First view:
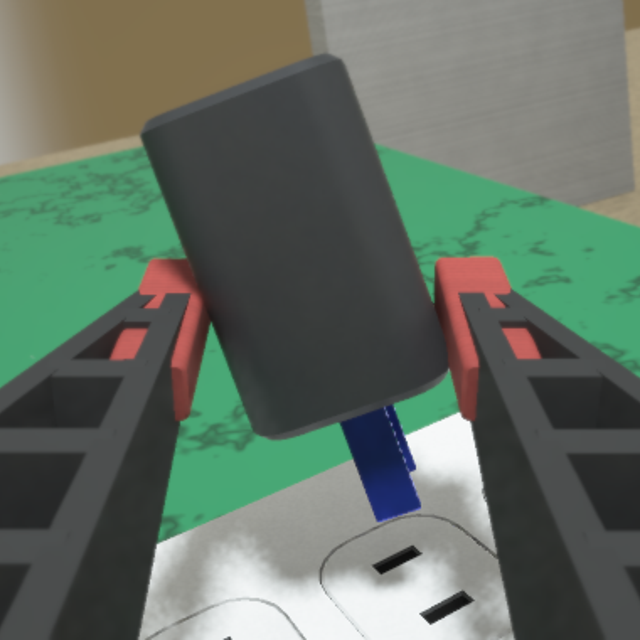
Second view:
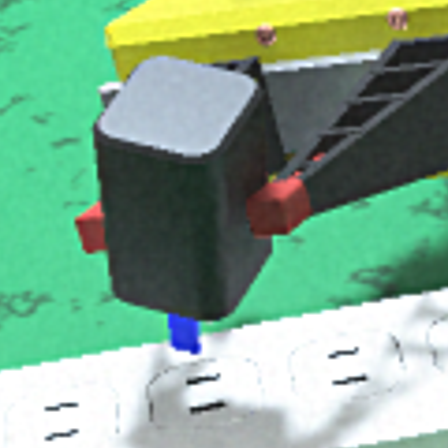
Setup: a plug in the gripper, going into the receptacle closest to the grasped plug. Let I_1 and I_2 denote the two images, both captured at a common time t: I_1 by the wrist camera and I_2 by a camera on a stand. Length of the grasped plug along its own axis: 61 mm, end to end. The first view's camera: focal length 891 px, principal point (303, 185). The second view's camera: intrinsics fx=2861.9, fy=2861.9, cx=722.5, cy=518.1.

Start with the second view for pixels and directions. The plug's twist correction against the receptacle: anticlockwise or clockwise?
The twist correction is anticlockwise.

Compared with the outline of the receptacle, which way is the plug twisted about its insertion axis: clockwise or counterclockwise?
It's twisted clockwise.

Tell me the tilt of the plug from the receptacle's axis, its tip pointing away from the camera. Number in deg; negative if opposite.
+14.7

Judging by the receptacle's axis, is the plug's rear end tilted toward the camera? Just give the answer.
yes

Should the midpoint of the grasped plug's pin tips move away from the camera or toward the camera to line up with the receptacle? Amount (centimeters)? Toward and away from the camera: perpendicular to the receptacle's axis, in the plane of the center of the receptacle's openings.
away, 0.1 cm
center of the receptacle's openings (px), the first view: (420, 582)
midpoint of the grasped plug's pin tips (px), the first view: (398, 494)
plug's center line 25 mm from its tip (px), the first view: (336, 329)
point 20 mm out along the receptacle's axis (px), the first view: (403, 460)
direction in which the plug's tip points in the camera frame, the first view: [0.35, 0.94, 0.06]
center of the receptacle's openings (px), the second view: (205, 393)
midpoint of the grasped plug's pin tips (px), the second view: (198, 332)
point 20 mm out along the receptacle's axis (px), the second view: (187, 312)
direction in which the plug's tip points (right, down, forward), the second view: [-0.06, 0.70, 0.71]
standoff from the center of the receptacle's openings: 1.5 cm
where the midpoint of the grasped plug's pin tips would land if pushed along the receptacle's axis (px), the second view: (211, 393)
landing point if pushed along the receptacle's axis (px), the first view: (411, 584)

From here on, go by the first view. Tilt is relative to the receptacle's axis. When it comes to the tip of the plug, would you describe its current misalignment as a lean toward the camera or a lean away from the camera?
Toward

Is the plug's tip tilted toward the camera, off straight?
Yes.
